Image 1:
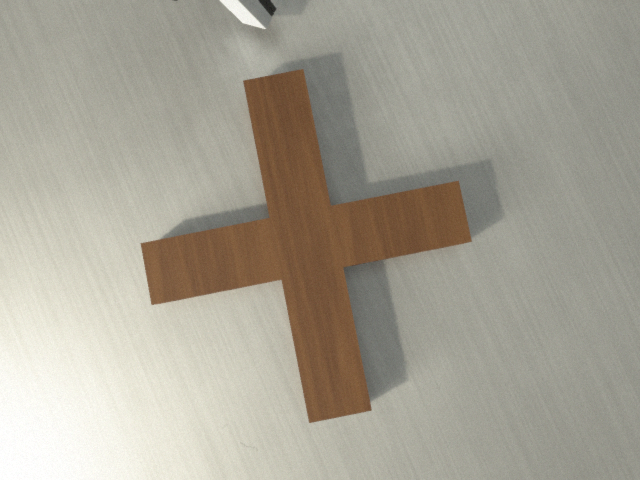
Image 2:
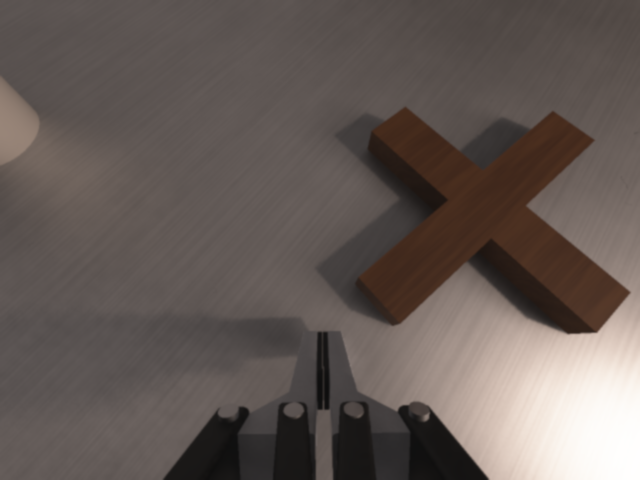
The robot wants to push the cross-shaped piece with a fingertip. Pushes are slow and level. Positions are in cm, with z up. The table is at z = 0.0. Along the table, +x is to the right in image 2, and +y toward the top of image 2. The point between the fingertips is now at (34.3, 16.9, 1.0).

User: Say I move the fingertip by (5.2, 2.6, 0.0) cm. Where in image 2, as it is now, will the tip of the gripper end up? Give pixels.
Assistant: (446, 281)

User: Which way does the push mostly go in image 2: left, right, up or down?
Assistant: right

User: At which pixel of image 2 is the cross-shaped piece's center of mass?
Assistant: (478, 209)

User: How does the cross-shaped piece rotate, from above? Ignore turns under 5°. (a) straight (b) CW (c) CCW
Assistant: c

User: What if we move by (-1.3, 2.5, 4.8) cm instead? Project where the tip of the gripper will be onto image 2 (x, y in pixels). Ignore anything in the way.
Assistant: (274, 246)

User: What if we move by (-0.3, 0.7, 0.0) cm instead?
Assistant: (314, 327)

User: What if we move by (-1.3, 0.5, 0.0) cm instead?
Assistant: (289, 334)

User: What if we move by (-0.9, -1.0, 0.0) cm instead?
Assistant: (300, 375)

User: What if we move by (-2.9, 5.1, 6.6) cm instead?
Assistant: (198, 118)
